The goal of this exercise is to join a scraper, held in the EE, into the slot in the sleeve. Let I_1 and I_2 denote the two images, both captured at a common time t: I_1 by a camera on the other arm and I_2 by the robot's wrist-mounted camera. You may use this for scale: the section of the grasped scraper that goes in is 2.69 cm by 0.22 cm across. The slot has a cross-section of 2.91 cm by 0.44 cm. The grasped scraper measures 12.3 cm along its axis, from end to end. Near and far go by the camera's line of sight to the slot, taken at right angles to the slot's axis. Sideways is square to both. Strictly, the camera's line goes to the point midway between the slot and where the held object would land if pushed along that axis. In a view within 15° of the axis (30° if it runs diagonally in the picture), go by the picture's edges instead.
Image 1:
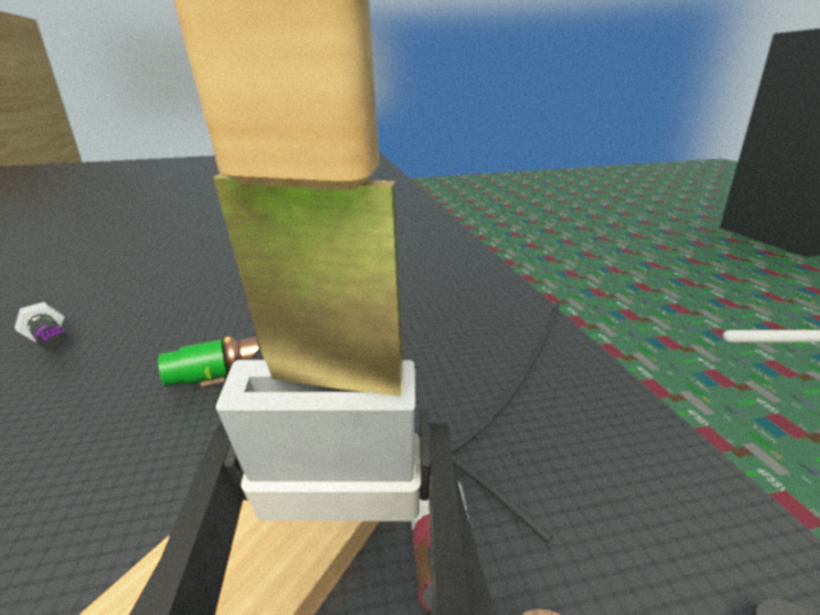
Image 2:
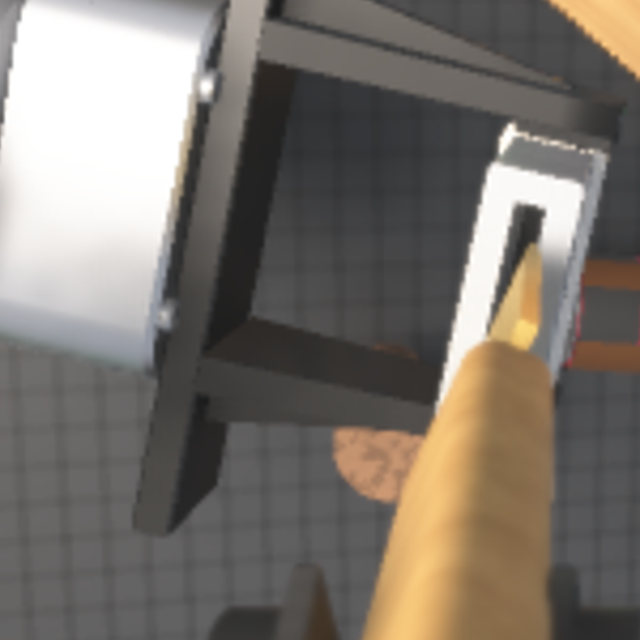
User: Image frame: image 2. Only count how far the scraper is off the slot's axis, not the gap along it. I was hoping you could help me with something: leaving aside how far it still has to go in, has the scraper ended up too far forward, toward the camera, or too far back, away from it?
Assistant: back

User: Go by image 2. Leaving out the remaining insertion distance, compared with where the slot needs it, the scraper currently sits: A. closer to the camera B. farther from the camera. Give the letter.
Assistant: B

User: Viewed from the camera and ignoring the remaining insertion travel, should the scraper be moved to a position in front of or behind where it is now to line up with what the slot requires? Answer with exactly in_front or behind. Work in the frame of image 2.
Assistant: in_front

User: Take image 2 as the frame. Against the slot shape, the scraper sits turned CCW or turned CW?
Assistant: CW

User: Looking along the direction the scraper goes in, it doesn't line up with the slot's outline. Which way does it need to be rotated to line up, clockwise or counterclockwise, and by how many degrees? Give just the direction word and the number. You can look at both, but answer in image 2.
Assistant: counterclockwise 12

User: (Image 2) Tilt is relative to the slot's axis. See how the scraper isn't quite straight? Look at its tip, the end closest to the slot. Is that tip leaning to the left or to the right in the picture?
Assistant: Left

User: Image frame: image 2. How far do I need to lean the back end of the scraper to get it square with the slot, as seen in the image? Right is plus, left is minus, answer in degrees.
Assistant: -4°

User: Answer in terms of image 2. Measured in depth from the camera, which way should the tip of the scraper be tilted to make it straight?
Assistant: Toward the camera

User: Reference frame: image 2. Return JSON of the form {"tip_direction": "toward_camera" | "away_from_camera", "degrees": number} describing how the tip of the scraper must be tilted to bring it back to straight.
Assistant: {"tip_direction": "toward_camera", "degrees": 2}
